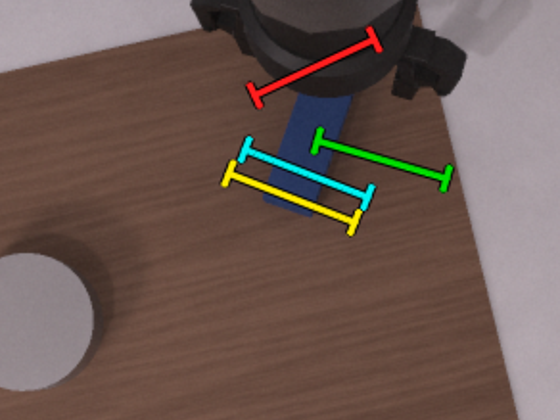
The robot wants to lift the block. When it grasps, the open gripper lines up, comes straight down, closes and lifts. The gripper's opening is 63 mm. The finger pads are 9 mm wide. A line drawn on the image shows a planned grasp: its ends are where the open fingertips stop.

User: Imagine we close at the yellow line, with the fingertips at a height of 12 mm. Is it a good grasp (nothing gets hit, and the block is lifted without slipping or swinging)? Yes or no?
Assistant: Yes
